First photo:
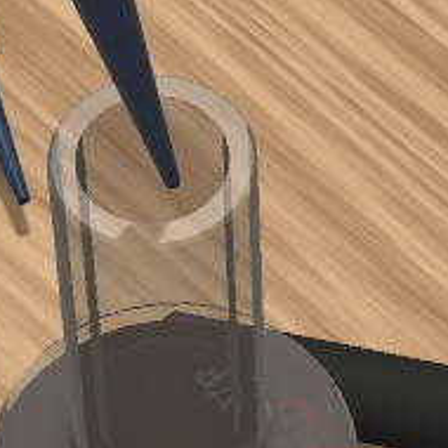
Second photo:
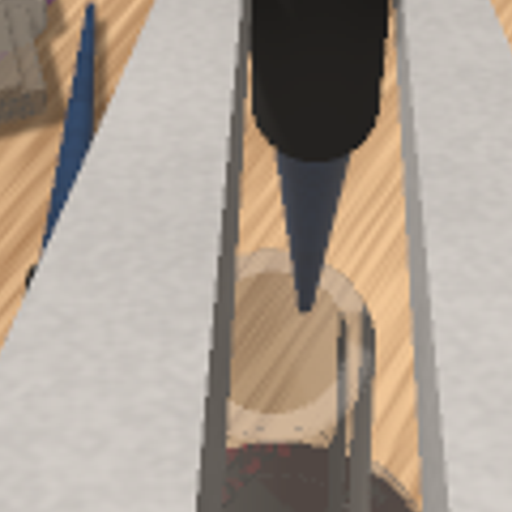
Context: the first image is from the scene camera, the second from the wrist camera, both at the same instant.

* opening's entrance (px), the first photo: (152, 158)
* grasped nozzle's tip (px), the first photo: (172, 182)
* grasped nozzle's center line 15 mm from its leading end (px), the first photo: (135, 83)
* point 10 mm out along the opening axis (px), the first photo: (147, 95)
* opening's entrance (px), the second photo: (273, 340)
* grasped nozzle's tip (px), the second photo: (305, 305)
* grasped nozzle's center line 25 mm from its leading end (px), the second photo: (310, 201)
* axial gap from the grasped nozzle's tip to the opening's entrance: 1 mm
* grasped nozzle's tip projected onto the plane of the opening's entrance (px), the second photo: (305, 313)
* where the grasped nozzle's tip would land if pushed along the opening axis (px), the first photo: (173, 190)

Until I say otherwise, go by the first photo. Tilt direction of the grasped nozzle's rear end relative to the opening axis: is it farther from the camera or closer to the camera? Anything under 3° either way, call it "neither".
neither

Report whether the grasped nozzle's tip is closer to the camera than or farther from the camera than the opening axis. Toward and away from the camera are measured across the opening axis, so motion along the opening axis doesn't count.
closer

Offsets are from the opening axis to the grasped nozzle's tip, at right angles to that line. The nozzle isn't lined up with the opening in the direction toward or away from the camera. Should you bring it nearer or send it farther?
Farther

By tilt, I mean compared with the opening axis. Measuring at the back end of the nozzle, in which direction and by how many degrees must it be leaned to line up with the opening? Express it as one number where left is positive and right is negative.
-10.2°

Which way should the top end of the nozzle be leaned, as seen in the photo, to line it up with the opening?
Right

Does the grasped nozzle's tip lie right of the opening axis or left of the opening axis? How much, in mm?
2 mm right

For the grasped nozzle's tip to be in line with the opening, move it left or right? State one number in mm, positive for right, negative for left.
-2
